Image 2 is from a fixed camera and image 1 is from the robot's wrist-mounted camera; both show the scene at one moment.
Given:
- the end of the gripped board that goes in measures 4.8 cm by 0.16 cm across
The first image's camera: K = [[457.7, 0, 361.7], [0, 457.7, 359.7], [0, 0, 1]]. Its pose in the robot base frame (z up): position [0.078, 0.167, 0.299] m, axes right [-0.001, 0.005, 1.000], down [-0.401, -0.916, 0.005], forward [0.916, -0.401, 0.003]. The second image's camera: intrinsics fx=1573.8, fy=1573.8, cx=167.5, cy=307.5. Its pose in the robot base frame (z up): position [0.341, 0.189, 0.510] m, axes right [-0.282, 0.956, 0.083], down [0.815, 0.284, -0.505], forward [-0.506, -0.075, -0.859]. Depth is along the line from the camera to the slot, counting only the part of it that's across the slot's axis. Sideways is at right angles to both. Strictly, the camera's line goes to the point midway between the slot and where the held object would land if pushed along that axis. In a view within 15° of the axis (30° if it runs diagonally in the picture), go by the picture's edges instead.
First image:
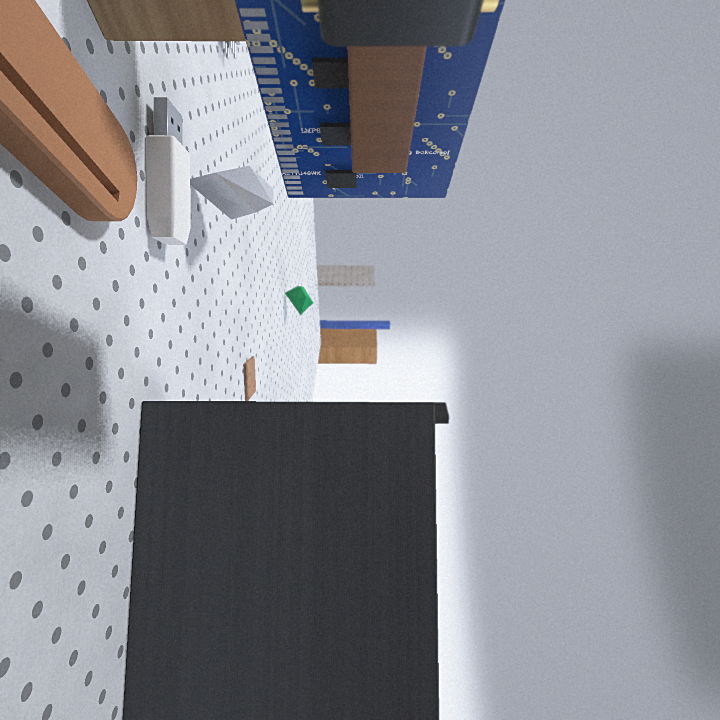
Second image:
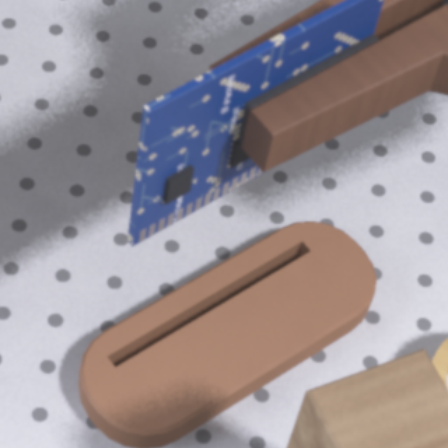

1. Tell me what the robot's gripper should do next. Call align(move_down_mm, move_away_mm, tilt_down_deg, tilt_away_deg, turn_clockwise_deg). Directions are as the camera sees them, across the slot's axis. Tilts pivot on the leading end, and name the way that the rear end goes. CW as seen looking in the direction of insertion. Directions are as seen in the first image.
align(0.4, 0.4, 0, 0, 0)
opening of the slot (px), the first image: (53, 122)
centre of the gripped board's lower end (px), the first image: (268, 120)
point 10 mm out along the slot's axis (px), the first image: (105, 122)
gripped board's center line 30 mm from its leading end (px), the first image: (424, 120)
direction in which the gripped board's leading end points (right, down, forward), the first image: [-1.00, 0.00, 0.00]
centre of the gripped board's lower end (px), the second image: (239, 182)
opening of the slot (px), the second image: (211, 302)
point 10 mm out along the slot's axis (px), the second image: (217, 276)
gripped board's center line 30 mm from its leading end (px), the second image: (262, 76)
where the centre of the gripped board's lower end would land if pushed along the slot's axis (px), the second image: (214, 301)
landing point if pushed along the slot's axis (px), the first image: (51, 119)

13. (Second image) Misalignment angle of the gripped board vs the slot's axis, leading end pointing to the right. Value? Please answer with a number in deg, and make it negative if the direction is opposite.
0
